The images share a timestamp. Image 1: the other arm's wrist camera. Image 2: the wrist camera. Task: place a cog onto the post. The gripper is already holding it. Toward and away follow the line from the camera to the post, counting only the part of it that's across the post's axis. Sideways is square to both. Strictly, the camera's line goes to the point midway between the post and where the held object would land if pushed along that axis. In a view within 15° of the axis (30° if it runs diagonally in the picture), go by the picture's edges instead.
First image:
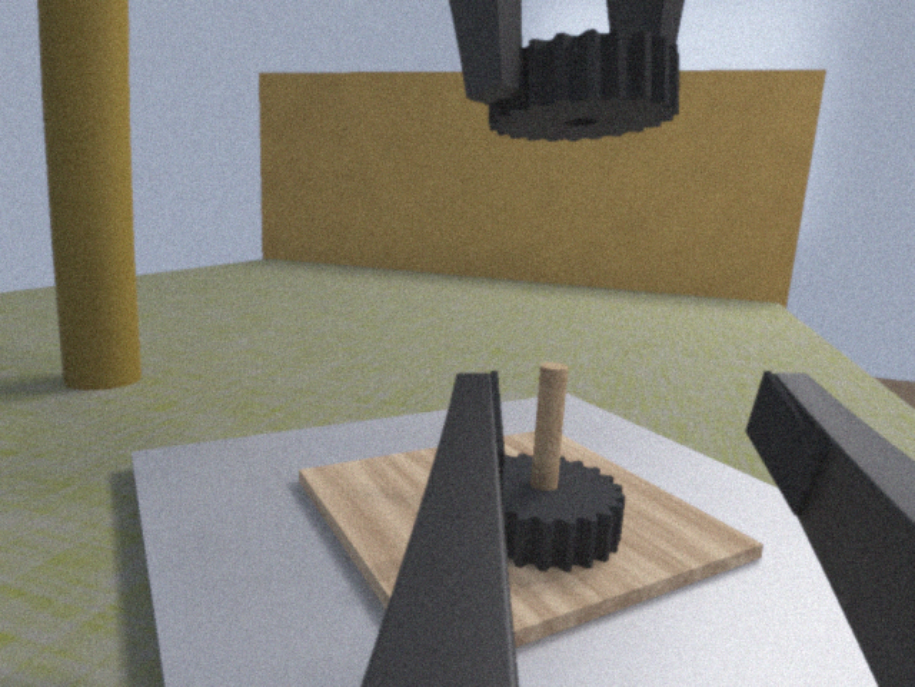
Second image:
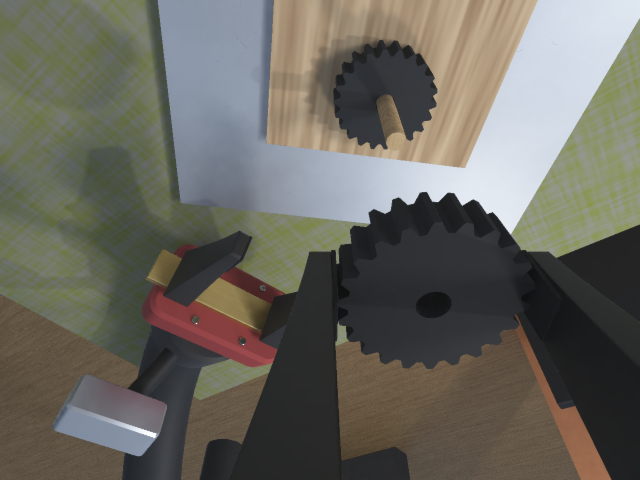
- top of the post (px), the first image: [554, 365]
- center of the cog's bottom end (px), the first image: [581, 122]
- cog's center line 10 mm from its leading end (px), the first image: [580, 86]
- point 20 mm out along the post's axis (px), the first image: [559, 304]
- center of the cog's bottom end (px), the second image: [421, 269]
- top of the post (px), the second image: [396, 141]
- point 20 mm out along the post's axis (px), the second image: [403, 165]
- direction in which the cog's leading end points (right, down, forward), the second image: [0.00, -0.54, 0.84]
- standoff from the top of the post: 74.2 mm
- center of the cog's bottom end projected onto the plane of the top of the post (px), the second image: [390, 150]
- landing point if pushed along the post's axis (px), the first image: [559, 369]

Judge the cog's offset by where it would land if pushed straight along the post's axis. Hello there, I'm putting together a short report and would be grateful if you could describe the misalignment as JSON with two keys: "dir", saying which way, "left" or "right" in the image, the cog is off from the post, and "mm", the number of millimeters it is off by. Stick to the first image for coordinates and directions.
{"dir": "right", "mm": 1.7}

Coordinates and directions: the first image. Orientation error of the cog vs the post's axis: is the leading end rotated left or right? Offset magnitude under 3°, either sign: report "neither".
right

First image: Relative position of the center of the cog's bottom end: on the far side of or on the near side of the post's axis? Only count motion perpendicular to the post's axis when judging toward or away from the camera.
near side

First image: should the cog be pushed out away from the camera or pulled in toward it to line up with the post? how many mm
pushed out away from the camera, 4.5 mm

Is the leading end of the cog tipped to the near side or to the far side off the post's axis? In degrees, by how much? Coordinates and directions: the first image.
6° to the near side

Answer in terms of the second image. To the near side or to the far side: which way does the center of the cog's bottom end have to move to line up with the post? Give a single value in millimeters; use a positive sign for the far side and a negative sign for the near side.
-3.3

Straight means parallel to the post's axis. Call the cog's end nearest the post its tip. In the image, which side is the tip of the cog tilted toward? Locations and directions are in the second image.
Left
